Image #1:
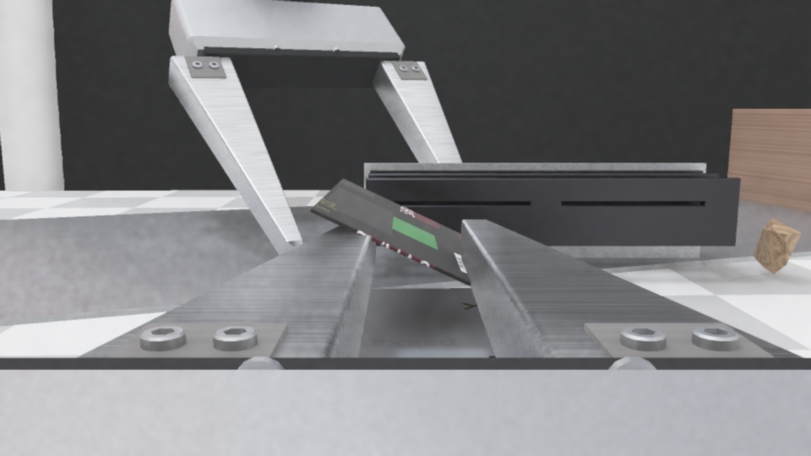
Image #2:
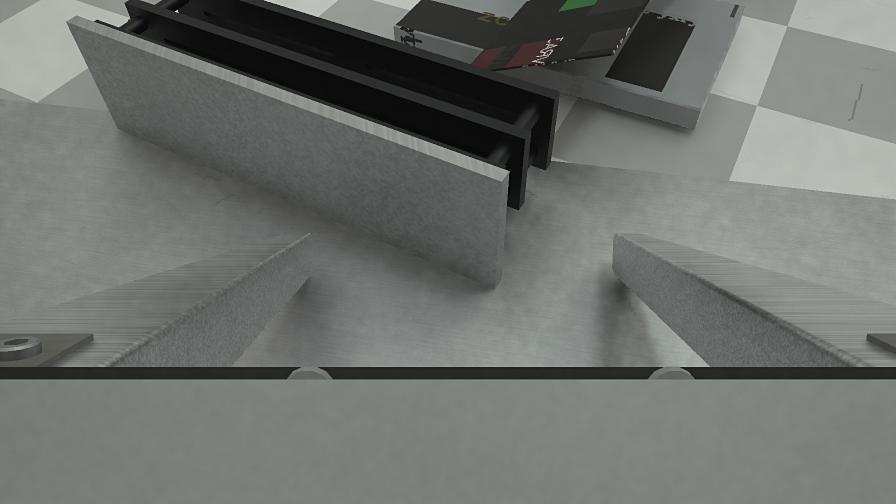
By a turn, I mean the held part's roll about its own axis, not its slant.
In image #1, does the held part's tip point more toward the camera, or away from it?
away

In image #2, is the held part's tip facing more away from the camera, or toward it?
toward

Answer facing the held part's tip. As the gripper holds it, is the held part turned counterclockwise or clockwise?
counterclockwise
